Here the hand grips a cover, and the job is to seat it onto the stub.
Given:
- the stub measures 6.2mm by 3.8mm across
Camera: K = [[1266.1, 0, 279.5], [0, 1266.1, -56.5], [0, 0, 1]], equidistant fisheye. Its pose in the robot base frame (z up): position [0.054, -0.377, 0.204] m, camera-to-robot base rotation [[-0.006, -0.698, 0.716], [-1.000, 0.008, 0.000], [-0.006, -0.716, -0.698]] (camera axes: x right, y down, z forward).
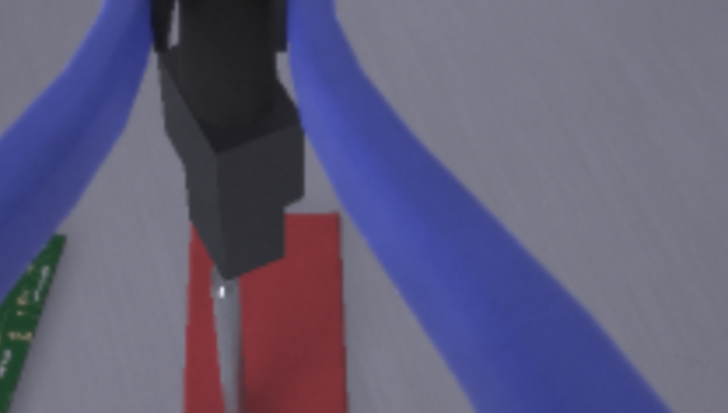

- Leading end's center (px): (236, 237)
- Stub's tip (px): (224, 272)
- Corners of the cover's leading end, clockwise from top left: (187, 217), (248, 193), (286, 257), (224, 283)
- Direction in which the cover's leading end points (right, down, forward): [0.00, 0.72, 0.70]
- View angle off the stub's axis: 31 degrees
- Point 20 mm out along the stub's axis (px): (217, 188)
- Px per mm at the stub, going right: 7.5
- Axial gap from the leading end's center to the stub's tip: 13.3 mm
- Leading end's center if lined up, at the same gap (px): (220, 218)
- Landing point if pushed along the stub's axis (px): (239, 290)

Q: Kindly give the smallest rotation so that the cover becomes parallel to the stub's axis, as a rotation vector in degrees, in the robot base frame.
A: [0, 0, 0]

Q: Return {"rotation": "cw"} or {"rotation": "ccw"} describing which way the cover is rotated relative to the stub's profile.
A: {"rotation": "ccw"}

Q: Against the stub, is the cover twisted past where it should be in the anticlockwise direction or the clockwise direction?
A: anticlockwise

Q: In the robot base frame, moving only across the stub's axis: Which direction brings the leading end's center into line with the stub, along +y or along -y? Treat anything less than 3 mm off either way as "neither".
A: neither

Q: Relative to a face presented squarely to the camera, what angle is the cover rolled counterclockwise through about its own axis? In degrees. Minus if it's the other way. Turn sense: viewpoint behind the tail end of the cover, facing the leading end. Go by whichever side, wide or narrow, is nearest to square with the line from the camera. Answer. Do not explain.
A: 23

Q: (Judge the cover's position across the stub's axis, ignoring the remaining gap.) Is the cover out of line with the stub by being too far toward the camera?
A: Yes

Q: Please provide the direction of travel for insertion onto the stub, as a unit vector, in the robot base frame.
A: [0.00, 0.00, -1.00]

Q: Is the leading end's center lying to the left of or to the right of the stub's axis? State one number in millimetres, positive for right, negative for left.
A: 1.9

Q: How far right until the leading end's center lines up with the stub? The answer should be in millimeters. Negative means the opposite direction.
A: -1.9

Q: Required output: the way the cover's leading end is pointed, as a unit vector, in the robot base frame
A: [0.00, 0.01, -1.00]
